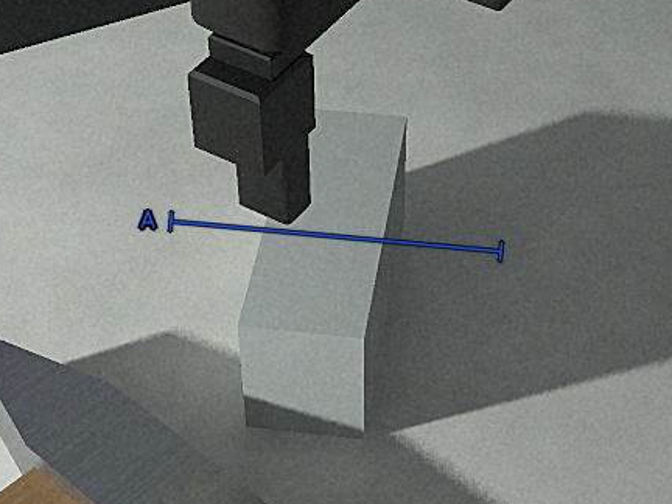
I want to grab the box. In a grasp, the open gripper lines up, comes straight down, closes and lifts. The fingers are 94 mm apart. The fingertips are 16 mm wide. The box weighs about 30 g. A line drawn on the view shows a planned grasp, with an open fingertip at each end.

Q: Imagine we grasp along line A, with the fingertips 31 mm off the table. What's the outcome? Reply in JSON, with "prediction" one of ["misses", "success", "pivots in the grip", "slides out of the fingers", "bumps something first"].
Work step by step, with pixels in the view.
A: Open fingertips: (170, 221) and (500, 251)
Way in: clear.
The fingers overlap it by 10 mm from their tips.
Width at the pads: 32 mm
Once gripped, the pads press on it head-on.
Weight: about 30 g
Center of mass: (329, 266), 2 mm horizontally from the middle of where it's gripped
The pads can hold that.
Answer: {"prediction": "success"}
